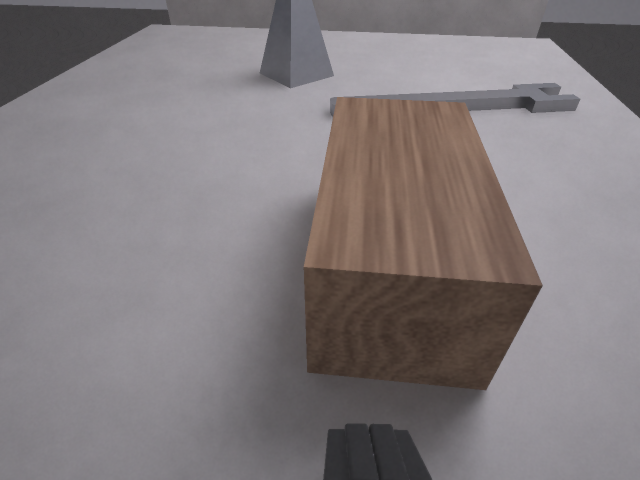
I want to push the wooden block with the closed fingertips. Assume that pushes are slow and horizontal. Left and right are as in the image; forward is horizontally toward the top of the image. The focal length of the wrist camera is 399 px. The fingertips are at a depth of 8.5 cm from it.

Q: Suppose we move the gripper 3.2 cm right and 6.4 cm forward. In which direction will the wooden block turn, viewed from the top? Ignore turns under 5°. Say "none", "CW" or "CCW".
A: CCW
